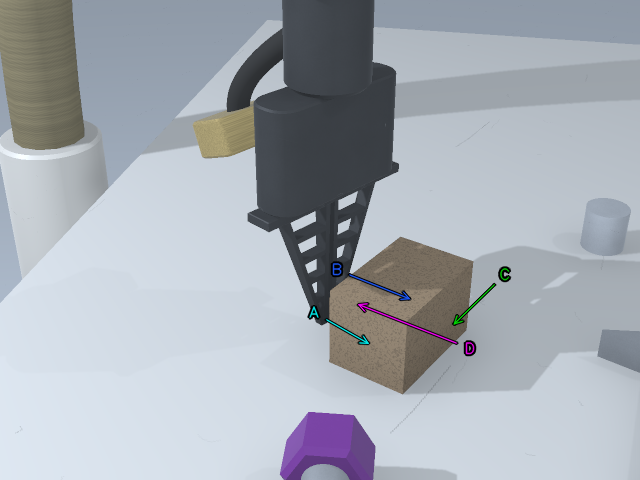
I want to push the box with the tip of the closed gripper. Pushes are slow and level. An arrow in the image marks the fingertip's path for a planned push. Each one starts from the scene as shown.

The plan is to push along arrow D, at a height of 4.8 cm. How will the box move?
It slides, and turns clockwise by about 35° (seen from above).

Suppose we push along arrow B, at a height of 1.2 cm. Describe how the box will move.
It slides, and turns clockwise by about 15° (seen from above).
